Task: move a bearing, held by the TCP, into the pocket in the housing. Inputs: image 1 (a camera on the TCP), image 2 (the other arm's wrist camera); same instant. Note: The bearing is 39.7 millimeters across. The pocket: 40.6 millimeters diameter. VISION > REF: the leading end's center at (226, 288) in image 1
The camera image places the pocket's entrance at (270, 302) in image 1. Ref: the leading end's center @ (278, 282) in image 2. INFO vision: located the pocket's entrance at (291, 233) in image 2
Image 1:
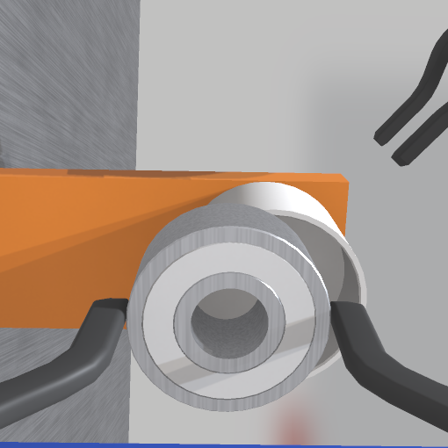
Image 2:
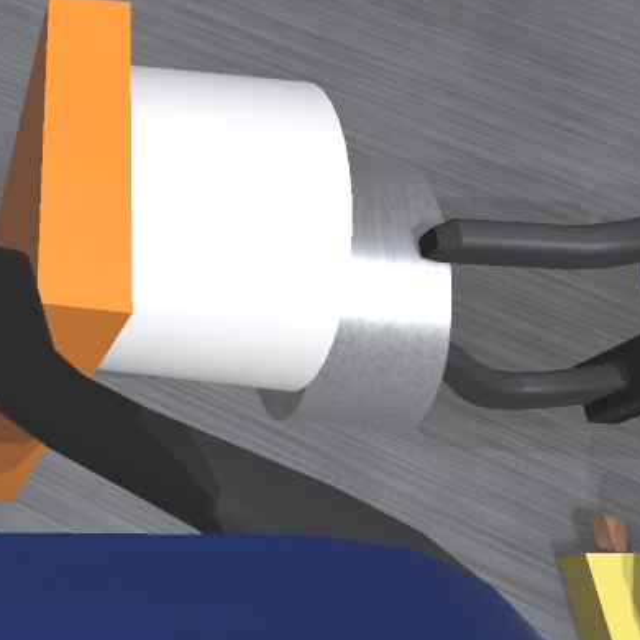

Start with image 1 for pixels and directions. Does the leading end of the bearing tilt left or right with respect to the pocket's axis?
Left

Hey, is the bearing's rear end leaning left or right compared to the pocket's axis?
Right

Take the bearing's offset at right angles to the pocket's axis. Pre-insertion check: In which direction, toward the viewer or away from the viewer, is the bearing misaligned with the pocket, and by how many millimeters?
Toward the viewer, 4.6 mm

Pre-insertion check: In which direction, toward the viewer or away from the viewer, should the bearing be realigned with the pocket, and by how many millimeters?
Away from the viewer, 4.6 mm
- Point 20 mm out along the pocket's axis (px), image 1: (278, 348)
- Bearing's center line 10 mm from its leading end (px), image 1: (228, 308)
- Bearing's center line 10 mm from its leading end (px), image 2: (347, 288)
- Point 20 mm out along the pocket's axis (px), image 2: (433, 248)
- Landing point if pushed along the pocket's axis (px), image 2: (271, 281)
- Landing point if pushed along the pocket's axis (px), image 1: (226, 286)

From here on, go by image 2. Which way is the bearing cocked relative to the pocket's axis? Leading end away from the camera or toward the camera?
Away

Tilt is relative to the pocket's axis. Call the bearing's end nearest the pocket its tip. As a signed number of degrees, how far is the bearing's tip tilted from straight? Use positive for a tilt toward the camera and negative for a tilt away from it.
-2°

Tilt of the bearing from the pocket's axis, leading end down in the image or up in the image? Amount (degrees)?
Down, 1°
